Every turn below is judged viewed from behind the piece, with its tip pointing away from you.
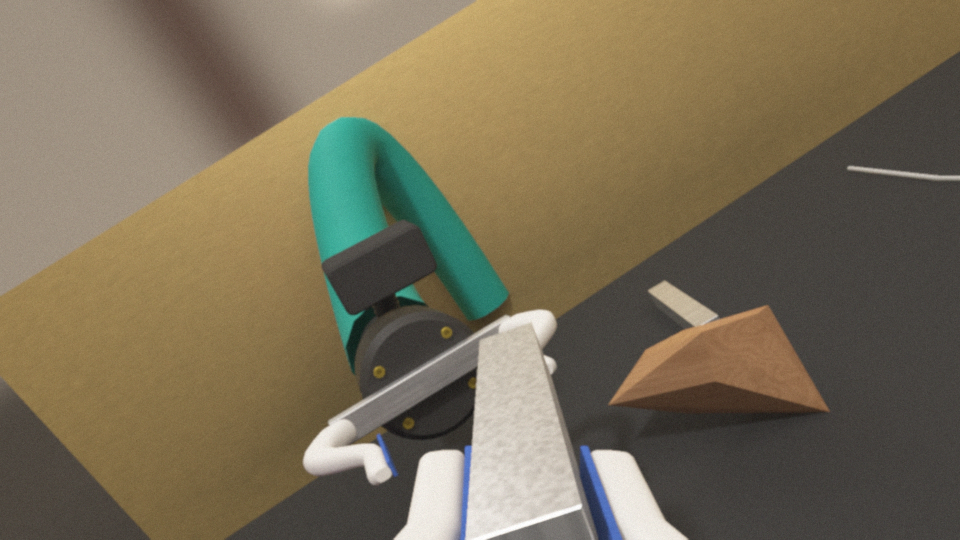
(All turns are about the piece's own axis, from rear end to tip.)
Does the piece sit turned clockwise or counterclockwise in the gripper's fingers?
counterclockwise
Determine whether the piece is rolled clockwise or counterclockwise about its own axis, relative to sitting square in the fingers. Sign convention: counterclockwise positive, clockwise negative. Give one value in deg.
20
